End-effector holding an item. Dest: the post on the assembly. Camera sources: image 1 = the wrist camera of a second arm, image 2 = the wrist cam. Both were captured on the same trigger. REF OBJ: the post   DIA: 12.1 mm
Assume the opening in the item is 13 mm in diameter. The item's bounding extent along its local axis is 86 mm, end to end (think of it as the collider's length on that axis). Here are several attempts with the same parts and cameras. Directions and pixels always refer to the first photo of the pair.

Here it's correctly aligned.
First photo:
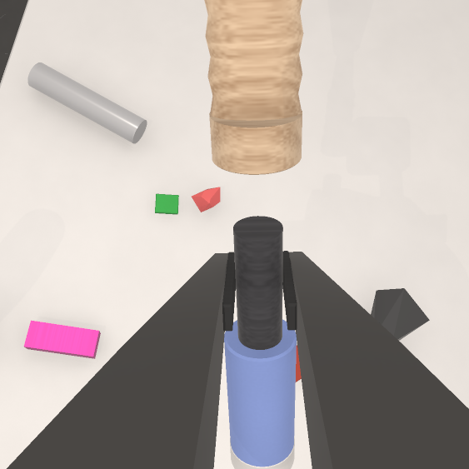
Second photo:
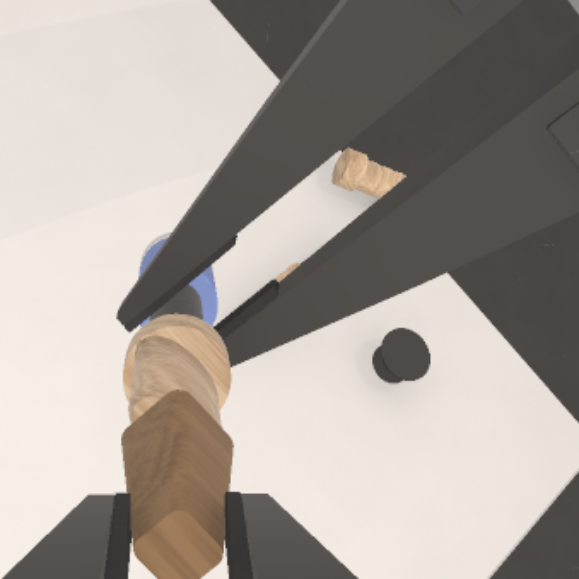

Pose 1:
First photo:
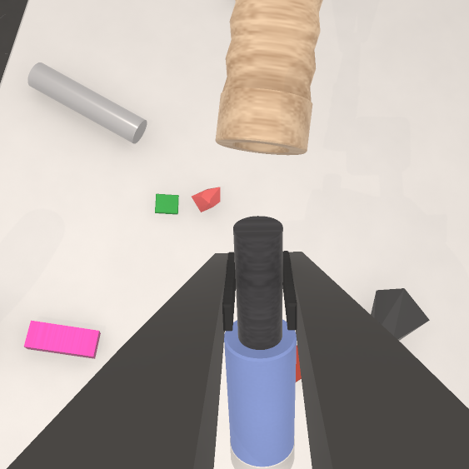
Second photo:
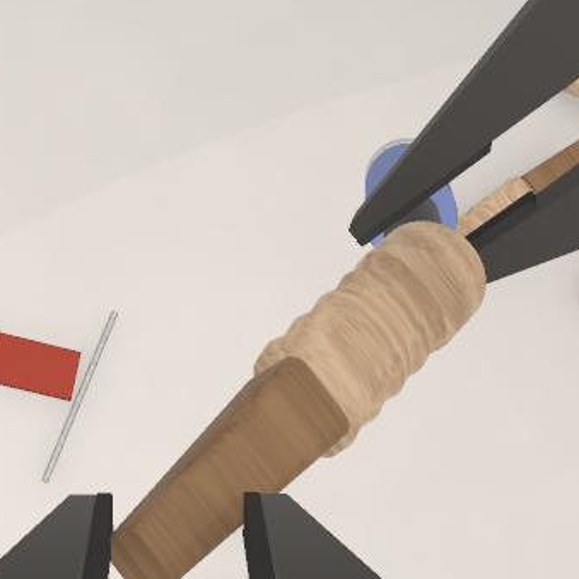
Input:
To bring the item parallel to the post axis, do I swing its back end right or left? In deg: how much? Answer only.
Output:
8 deg left
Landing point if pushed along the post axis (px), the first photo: [262, 232]
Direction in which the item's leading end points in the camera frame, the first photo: [-0.11, 0.99, 0.04]

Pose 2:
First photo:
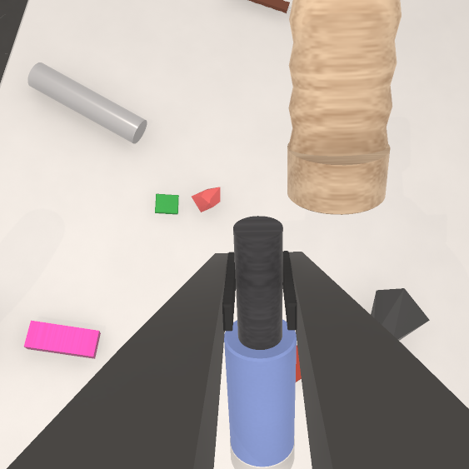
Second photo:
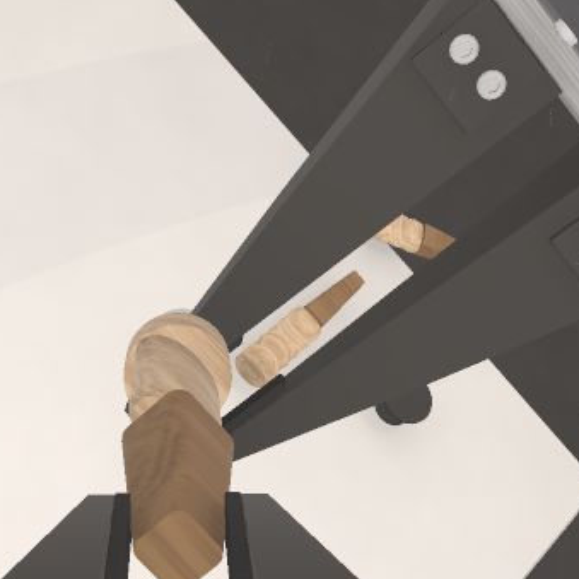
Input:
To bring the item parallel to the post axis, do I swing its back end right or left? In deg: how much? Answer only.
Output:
0 deg
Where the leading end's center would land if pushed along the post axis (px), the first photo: [332, 252]
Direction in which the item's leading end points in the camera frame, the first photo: [0.03, 0.87, 0.49]
